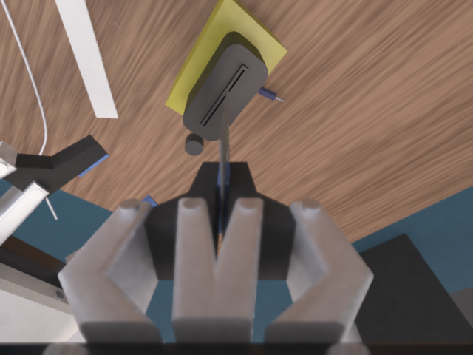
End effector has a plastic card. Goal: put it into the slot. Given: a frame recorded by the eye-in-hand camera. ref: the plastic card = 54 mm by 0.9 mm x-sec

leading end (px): (228, 133)
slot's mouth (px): (222, 100)
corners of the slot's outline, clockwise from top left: (242, 70), (244, 71), (205, 125), (203, 124)
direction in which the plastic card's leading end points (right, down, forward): [0.00, -0.49, 0.87]
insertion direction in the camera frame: [-0.04, -0.67, 0.74]
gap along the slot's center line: 47.1 mm
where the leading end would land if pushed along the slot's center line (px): (226, 101)
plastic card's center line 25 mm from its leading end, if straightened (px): (229, 157)
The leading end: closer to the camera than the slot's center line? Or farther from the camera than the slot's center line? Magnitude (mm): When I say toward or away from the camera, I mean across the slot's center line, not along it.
1.0 mm farther
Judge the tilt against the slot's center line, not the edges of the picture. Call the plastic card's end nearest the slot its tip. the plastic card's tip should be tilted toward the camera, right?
yes
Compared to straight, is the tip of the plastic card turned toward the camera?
No
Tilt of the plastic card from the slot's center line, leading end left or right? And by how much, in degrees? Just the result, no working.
2° right
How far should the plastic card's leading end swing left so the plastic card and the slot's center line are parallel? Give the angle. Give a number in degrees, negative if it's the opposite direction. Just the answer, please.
+2
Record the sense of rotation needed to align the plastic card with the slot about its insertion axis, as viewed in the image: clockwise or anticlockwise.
clockwise
